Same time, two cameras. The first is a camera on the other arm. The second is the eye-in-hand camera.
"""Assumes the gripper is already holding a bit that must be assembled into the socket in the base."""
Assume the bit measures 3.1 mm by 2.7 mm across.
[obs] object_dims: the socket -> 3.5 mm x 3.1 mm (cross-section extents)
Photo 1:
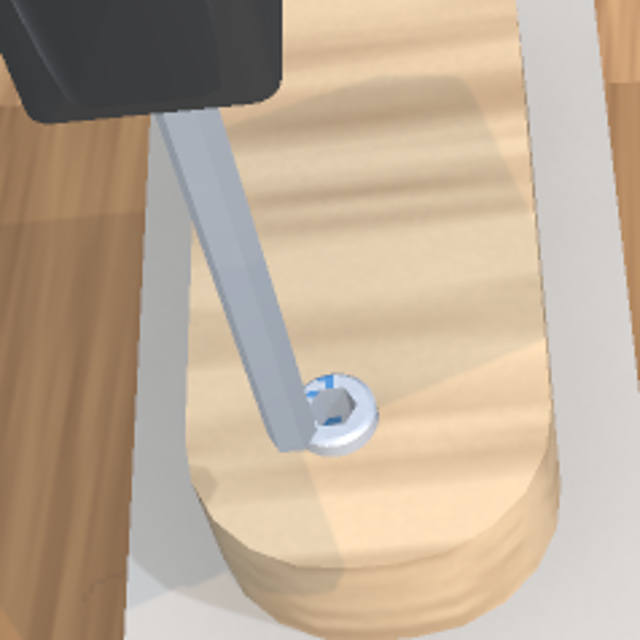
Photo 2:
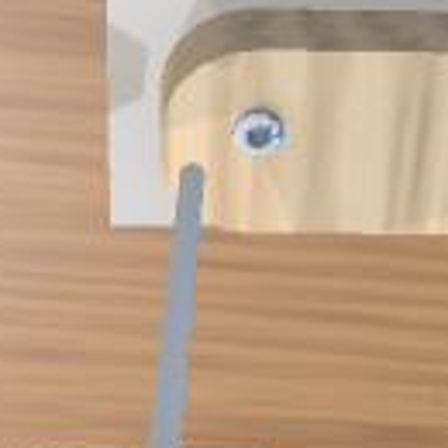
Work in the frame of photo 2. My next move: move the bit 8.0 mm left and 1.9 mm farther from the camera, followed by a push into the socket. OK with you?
No. That move goes the wrong way. Swing the bit's rear end 4 deg right, pivoting on its tip. Shift the bit 8.0 mm right and 1.9 mm farther from the camera. Then slide it straight in.
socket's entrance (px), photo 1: (332, 406)
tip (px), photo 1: (292, 433)
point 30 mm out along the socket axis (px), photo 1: (252, 131)
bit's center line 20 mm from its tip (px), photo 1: (238, 269)
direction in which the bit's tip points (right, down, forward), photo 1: [0.06, 0.50, 0.86]
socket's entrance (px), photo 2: (259, 136)
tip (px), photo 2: (192, 172)
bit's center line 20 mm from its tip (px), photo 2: (181, 279)
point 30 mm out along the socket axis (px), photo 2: (277, 285)
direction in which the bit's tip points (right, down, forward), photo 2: [0.02, -0.58, 0.81]
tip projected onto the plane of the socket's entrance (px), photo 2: (190, 128)
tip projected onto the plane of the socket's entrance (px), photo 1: (317, 510)
